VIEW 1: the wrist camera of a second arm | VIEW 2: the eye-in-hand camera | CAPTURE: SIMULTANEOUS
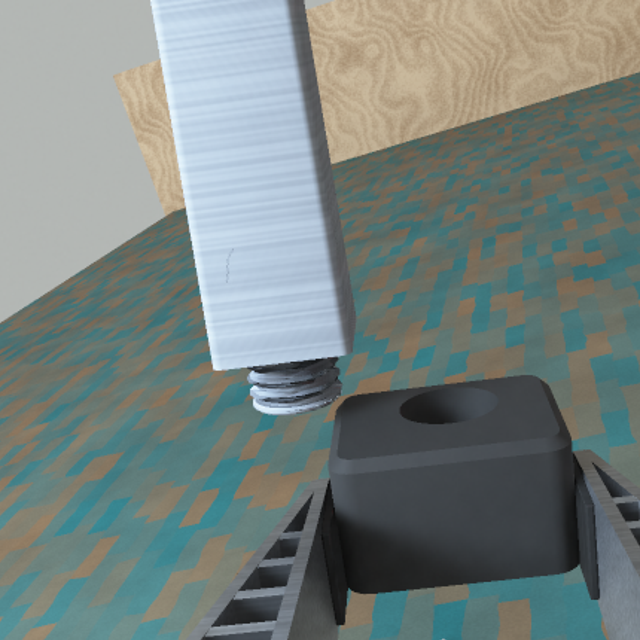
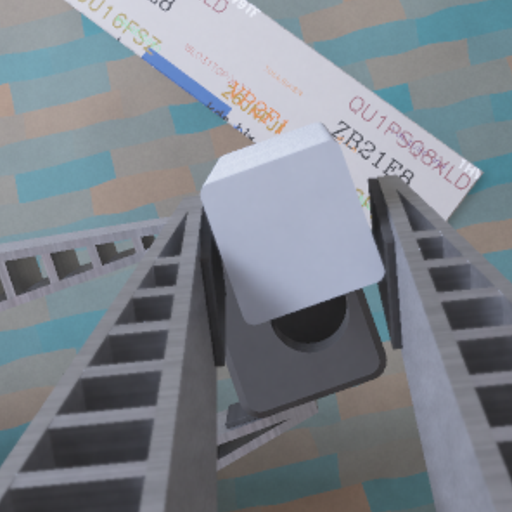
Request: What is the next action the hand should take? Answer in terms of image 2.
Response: Shift the held item 4.3 mm right and 25.5 mm down in the image. Then guide it straight in.
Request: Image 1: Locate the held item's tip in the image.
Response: [298, 399]
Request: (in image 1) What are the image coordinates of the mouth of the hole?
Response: [448, 404]
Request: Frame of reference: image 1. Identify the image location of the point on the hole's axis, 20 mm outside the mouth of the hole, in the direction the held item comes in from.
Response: [435, 288]
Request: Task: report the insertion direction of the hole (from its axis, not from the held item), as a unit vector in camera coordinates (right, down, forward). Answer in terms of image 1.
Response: [0.13, 0.93, 0.35]
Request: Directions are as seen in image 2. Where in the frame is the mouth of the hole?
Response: [309, 312]
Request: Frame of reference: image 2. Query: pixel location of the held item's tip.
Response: [288, 189]
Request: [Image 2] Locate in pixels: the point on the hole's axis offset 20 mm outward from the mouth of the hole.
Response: [311, 330]
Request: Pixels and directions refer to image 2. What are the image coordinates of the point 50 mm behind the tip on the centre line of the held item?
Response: [290, 208]
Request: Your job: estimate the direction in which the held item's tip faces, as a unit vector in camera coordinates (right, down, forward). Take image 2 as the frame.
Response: [0.04, 0.00, 1.00]
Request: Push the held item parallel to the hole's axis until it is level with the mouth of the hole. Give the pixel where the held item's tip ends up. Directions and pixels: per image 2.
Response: [288, 189]
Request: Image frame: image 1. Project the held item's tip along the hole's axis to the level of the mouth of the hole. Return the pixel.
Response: [300, 412]
